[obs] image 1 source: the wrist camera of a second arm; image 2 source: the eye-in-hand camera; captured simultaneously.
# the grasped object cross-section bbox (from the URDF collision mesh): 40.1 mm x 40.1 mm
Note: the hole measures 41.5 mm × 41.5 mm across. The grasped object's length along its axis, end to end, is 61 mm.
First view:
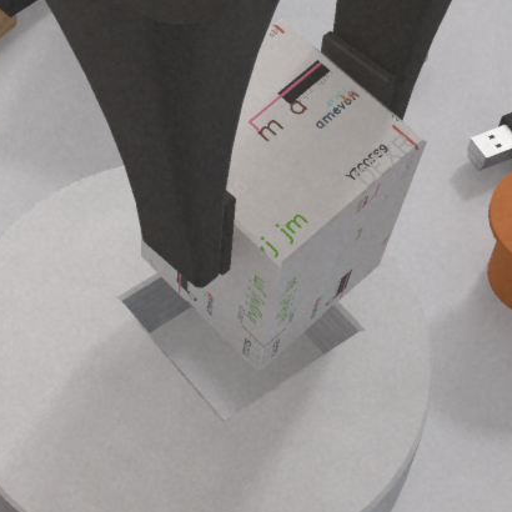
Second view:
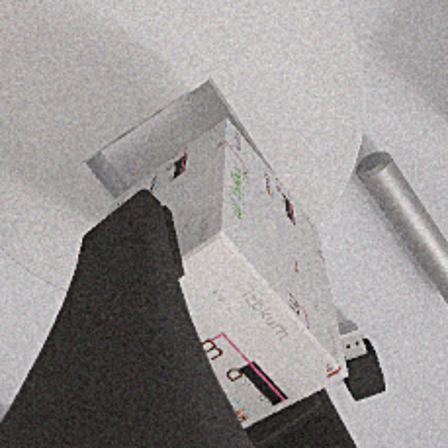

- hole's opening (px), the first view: (239, 313)
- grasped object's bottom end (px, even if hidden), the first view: (259, 262)
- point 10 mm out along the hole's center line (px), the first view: (241, 291)
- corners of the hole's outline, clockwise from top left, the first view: (121, 298), (252, 219), (360, 329), (224, 418)
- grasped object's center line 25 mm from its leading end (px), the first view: (267, 216)
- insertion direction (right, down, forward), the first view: [0.06, 0.56, 0.83]
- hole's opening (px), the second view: (186, 178)
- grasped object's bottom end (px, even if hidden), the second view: (213, 213)
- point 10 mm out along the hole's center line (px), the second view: (190, 193)
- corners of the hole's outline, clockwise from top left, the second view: (84, 163), (209, 80), (283, 192), (165, 264)
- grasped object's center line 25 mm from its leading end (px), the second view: (209, 261)
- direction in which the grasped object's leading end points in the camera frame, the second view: [0.12, -0.45, 0.88]
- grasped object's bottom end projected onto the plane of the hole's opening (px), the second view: (206, 192)
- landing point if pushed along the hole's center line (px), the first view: (255, 292)
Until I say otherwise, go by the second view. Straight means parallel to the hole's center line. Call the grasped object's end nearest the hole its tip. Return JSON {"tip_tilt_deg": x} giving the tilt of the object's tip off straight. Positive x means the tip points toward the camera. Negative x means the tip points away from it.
{"tip_tilt_deg": -3}
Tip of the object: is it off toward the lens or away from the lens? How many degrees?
Away from the lens, 3°
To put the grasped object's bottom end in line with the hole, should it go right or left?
left
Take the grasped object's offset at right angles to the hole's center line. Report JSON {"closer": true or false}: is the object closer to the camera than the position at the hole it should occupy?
{"closer": false}
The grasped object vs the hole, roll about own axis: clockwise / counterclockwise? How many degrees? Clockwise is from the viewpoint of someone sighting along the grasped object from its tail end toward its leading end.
6 deg counterclockwise
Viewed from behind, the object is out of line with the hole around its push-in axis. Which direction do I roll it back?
Clockwise
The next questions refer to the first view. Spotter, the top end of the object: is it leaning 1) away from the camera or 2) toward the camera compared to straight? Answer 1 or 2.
2
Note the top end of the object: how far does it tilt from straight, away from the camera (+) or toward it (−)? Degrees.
-11°
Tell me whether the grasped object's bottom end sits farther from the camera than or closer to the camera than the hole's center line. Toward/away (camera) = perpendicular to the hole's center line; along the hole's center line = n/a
farther
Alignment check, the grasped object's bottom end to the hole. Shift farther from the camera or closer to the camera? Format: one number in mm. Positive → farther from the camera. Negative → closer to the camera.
-6.8
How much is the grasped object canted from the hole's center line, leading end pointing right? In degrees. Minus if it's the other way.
-1
